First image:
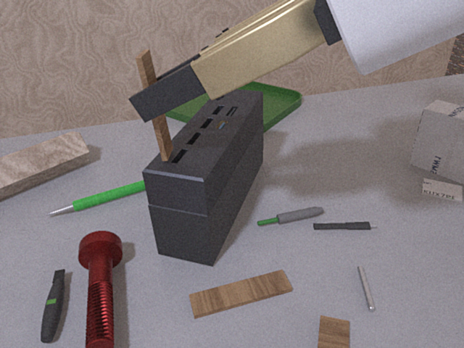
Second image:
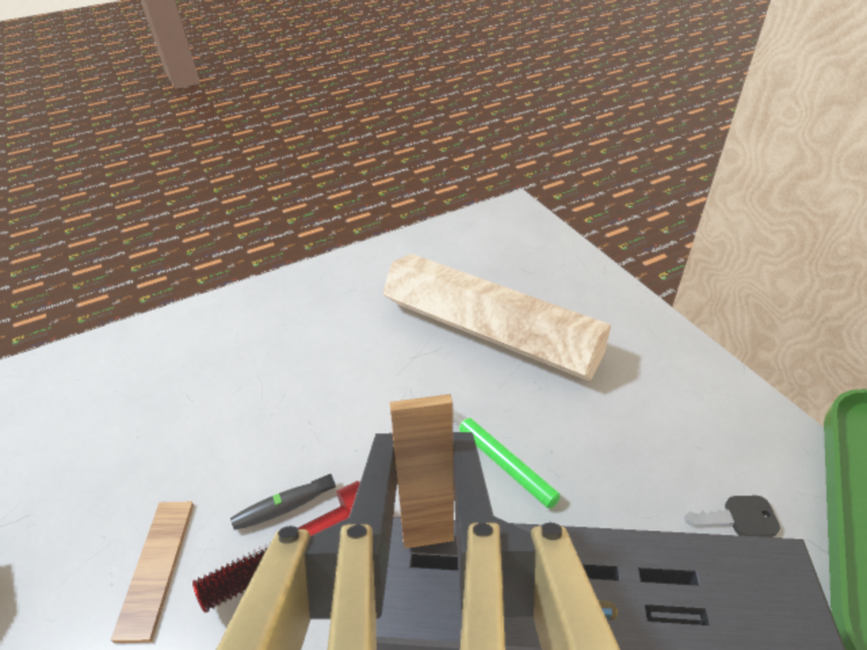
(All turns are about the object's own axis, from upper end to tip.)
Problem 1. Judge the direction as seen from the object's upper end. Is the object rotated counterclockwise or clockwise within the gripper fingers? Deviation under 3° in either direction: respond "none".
counterclockwise
